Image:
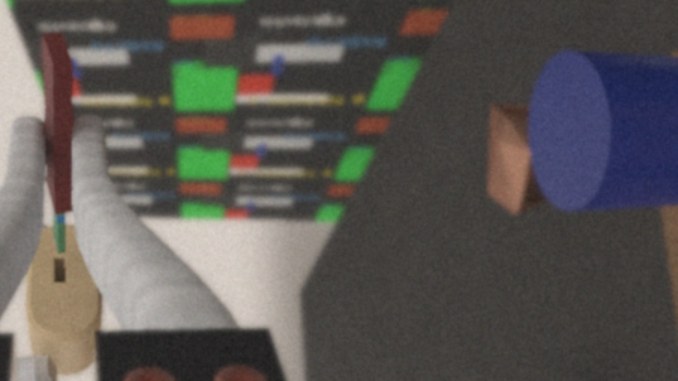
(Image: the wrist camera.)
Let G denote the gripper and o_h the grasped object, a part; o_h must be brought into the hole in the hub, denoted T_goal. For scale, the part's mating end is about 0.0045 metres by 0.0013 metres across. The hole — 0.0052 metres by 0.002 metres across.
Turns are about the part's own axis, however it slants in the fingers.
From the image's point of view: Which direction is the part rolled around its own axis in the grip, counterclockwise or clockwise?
Counterclockwise
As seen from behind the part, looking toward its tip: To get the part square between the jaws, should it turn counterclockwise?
No
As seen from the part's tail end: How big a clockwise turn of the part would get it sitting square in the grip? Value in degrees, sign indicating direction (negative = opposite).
12
